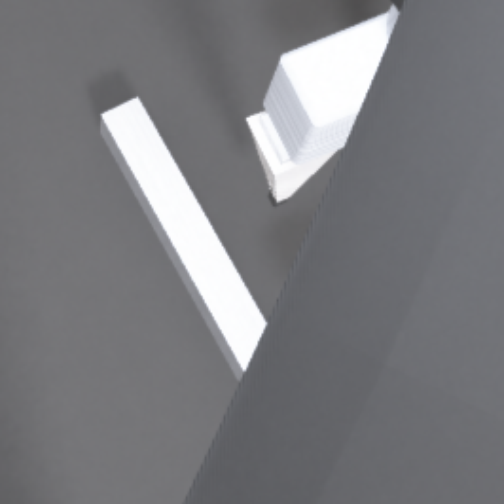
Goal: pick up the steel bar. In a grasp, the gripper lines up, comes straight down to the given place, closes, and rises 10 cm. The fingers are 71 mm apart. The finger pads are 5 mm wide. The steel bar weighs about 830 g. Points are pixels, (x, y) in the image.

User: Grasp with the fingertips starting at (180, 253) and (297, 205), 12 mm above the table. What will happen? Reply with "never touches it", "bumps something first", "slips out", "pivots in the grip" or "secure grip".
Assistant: bumps something first
